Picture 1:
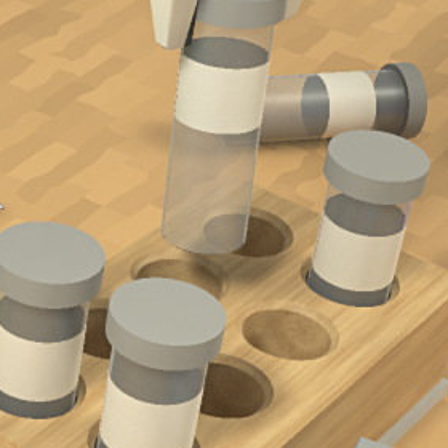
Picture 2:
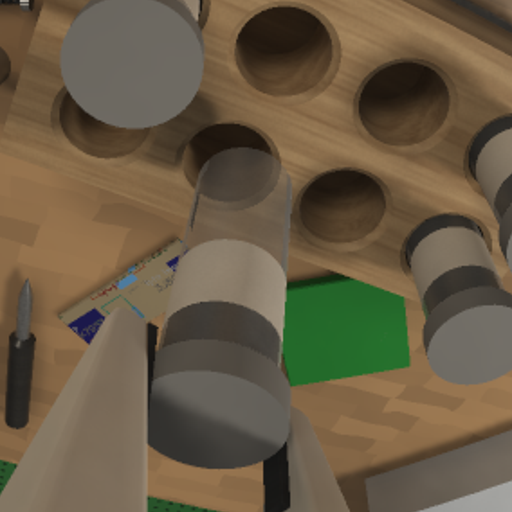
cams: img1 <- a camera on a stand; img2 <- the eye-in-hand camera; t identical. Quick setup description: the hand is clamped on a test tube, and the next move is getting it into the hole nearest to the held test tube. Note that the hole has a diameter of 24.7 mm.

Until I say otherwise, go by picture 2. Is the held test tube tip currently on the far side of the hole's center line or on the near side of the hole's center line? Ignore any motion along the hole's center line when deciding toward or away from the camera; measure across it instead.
Near side
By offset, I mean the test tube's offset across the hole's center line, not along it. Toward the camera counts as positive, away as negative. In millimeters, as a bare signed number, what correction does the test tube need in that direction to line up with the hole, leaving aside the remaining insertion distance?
-4
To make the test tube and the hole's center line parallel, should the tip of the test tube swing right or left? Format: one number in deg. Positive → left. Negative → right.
5.5
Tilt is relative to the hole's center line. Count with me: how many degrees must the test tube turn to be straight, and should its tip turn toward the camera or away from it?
3.3 degrees, away from the camera.
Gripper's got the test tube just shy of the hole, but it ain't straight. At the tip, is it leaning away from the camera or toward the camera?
Toward
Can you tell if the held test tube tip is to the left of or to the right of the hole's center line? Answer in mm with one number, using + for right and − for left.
4
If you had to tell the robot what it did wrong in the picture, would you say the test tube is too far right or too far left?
I'd say it's too far right.
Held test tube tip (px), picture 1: [202, 237]
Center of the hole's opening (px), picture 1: [180, 277]
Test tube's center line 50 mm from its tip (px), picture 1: [223, 69]
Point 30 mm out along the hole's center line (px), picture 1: [196, 187]
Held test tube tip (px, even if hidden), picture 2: [244, 185]
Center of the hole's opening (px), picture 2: [227, 167]
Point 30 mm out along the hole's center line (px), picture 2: [227, 229]
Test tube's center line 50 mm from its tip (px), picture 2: [223, 328]
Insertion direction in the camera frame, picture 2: [0.01, -0.60, 0.80]
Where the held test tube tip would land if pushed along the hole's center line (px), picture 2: [244, 152]
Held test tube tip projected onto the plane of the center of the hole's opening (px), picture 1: [193, 288]
